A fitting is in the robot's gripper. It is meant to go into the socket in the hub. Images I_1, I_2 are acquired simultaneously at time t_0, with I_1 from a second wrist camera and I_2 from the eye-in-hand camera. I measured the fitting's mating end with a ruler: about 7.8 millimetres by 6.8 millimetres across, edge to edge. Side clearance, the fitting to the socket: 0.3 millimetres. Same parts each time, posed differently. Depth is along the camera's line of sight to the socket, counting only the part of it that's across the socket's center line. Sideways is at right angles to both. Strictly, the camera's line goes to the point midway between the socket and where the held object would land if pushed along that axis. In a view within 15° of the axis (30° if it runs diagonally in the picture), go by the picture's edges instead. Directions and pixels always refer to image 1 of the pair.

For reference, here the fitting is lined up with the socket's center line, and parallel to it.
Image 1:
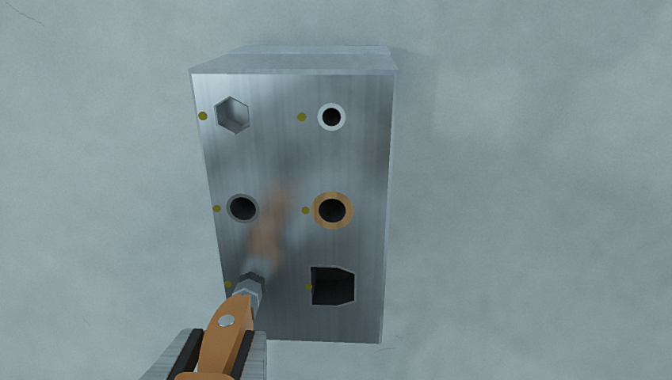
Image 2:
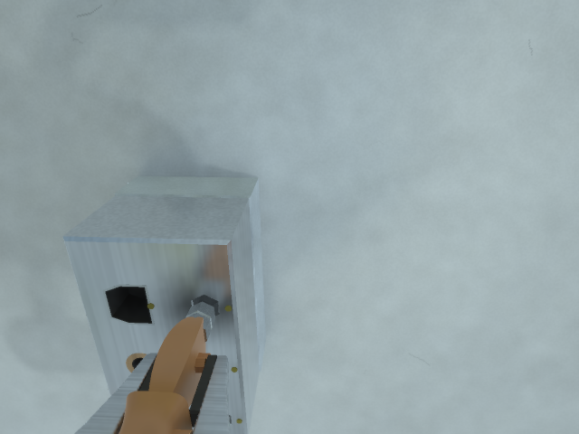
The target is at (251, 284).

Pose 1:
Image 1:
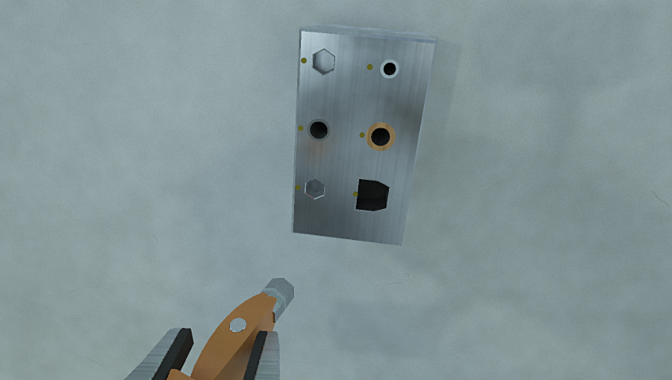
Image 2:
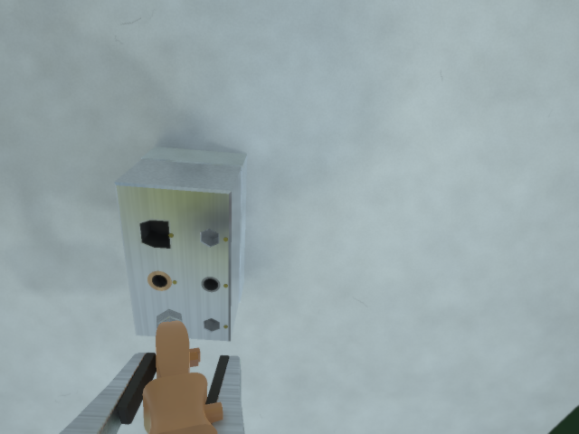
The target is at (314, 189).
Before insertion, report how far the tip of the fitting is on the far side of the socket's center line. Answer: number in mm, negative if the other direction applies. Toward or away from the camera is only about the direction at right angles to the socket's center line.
4.1

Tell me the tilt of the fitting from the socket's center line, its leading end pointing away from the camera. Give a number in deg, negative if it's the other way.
-15.0

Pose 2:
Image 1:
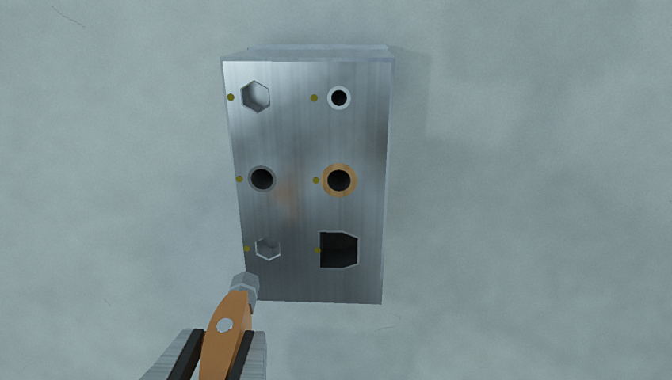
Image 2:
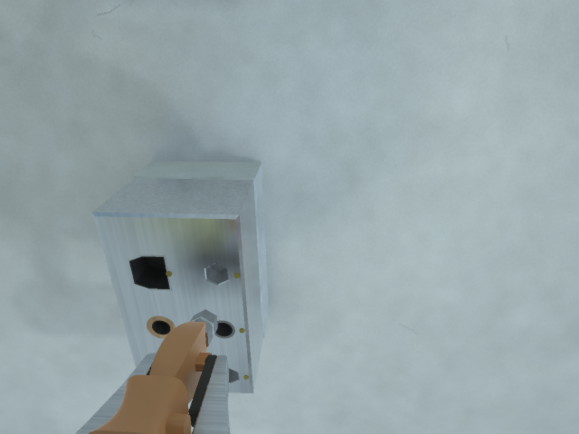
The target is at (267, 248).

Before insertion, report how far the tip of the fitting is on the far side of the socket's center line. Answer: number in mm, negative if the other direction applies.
-1.5

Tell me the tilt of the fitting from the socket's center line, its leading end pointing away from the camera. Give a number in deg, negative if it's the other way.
-10.5

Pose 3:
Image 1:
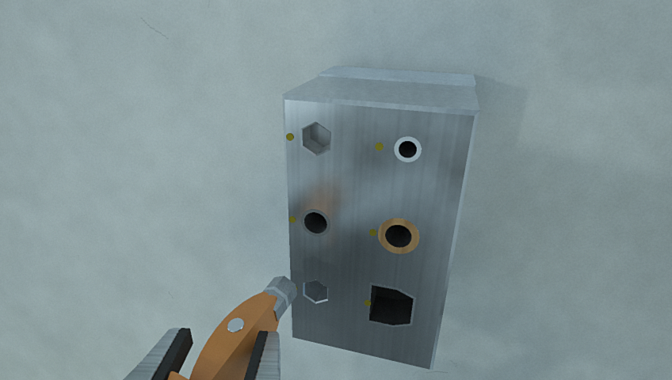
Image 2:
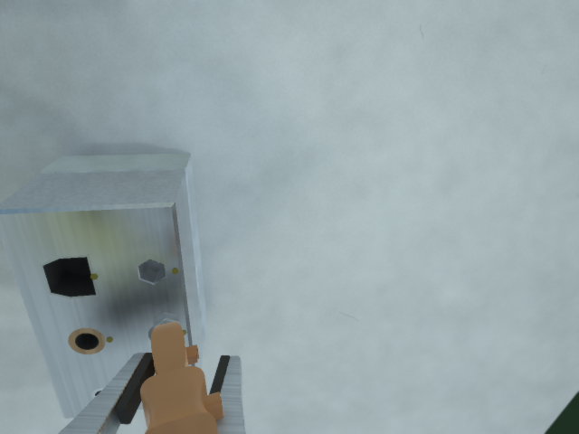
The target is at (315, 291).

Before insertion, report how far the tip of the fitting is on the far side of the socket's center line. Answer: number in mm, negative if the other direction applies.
-7.8

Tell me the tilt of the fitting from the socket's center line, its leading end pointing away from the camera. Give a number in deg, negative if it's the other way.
-14.6
